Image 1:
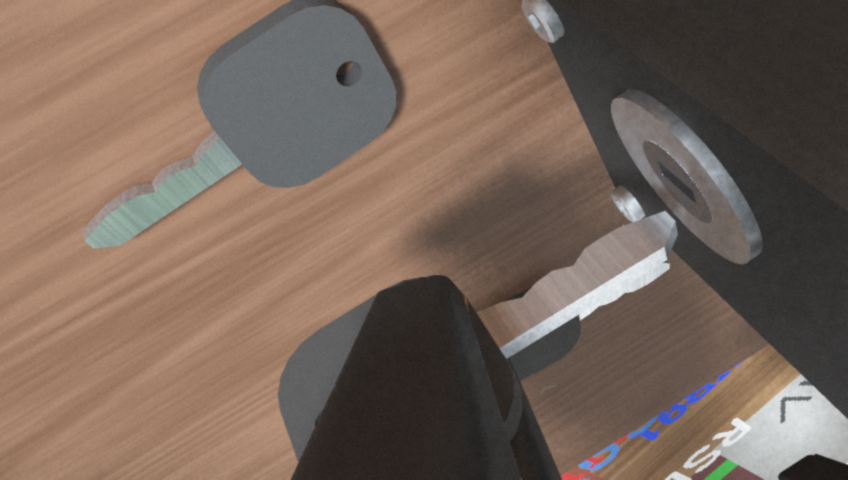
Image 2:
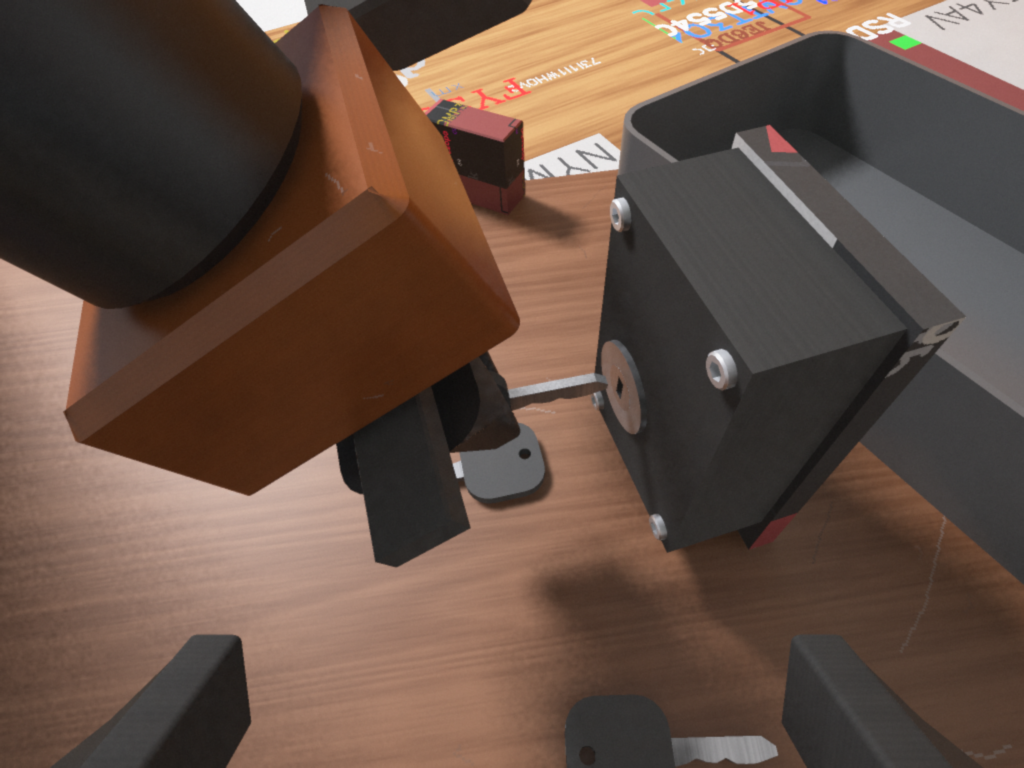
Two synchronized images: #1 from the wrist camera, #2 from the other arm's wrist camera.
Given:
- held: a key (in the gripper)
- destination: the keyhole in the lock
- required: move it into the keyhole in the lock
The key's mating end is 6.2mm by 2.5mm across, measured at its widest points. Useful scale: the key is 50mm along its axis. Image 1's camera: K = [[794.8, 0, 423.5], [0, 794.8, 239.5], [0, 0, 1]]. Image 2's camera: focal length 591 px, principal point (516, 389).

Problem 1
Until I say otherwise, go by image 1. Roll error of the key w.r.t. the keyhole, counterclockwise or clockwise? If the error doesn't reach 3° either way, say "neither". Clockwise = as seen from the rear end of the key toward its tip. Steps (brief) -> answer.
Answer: Across its tip, its midline runs from (666, 217) to (676, 227)
Matched to the keyhole, that would run from (666, 217) to (676, 227)
So it's rolled about 0°
Answer: neither

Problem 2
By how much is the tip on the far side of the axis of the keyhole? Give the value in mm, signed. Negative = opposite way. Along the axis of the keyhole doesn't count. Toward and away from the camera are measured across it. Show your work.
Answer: Image 1: tip at (671, 222), keyhole at (676, 181)
Image 2: tip at (606, 382), keyhole at (619, 388)
Let g be the gap along the axis, d the offset away from image 1's camera, and s the offset downward in image 1
s ≈ 3.4 mm
In image 1 it looks 3.3 mm out along the axis: 0.97 g + 0.24 d = 3.3
In image 2 it looks -2.3 mm across the axis (down is positive): 1.0 d + 0.05 s = -2.3
Solving: g = 4.0 mm, d = -2.5 mm
Answer: -2.5

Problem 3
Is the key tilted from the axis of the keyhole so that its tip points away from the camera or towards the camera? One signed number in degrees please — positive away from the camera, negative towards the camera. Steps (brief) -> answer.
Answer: Tip at (671, 222)
30 mm back along its center line: (448, 359)
If it were straight, that would be at (462, 378)
The difference has a component of 2.3 px towards the camera
At about 0.96 px/mm, that's 2.3 / 0.96 = 2.4 mm
Its rear end leans asin(2.4 / 30) = 5° that way, so its tip points away from the camera
Answer: 5
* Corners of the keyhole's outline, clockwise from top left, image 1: (656, 159), (692, 190), (697, 204), (662, 173)
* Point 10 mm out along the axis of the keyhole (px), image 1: (608, 232)
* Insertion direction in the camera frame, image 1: [0.80, -0.60, -0.05]
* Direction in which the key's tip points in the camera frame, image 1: [0.85, -0.52, 0.02]
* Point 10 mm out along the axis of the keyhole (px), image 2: (583, 398)
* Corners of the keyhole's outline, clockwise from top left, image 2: (618, 375), (623, 384), (620, 399), (616, 391)
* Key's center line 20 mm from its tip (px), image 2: (527, 397)
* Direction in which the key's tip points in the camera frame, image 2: [0.98, -0.19, 0.05]
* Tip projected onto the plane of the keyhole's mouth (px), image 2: (621, 377)
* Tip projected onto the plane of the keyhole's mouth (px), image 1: (699, 201)

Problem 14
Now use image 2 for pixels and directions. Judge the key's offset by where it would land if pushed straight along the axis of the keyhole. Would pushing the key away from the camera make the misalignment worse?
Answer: No

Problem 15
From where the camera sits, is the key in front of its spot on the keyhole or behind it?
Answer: in front
